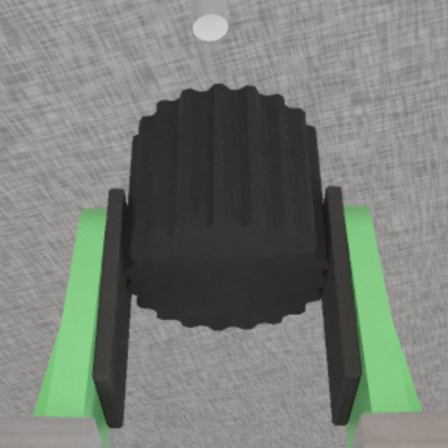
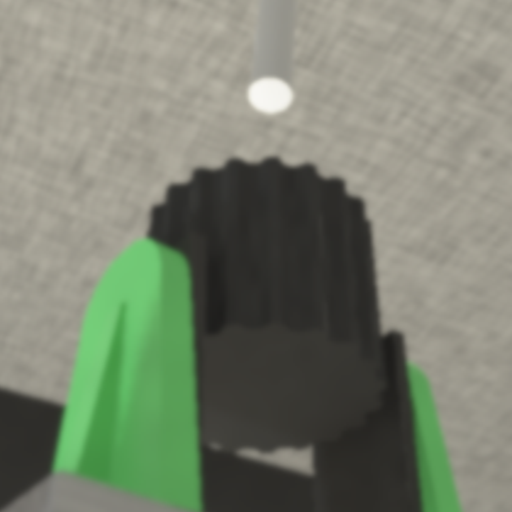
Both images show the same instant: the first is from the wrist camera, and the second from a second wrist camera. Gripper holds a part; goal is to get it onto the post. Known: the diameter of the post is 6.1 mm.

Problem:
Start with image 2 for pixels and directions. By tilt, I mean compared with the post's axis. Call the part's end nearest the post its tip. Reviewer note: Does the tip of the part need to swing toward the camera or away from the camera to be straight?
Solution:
The tip needs to swing 2.7° away from the camera.
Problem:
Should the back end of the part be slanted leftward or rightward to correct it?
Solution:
It should be slanted leftward.
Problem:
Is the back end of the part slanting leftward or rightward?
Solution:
It slants rightward.
